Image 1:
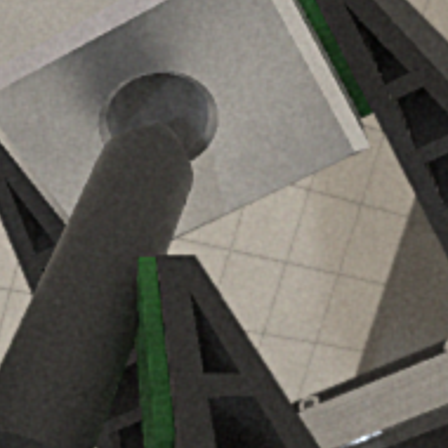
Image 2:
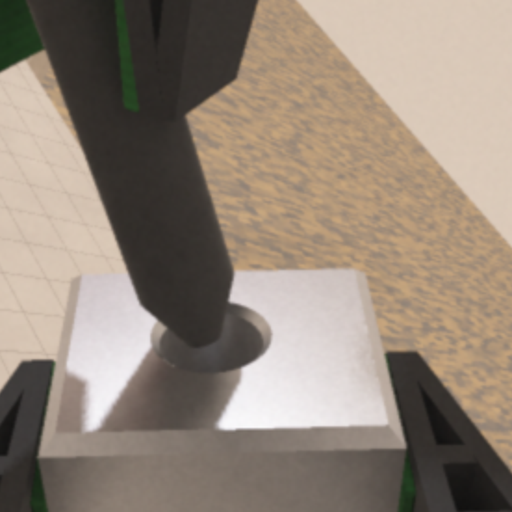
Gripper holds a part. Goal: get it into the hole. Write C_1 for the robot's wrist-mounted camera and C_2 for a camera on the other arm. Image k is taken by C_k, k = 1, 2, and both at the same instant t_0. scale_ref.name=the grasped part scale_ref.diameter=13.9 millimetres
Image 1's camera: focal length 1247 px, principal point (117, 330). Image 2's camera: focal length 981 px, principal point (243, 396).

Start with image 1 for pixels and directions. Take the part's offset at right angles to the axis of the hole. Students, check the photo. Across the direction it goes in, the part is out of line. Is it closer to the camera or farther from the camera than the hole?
Farther
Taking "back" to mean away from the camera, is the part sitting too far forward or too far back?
too far back
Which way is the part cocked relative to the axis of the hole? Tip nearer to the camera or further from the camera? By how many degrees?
2.6 deg further
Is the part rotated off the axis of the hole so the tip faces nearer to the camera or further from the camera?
Further
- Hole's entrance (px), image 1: (158, 122)
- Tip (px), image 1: (159, 138)
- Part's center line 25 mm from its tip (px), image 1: (115, 243)
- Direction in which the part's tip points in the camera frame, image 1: [0.26, -0.66, 0.70]
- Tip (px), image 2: (204, 337)
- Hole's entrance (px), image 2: (211, 335)
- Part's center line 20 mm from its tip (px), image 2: (159, 208)
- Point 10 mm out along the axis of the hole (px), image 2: (209, 276)
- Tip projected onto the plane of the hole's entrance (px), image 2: (204, 343)
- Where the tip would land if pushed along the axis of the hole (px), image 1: (158, 134)
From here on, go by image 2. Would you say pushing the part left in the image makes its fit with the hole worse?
Yes
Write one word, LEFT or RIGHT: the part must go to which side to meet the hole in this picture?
RIGHT
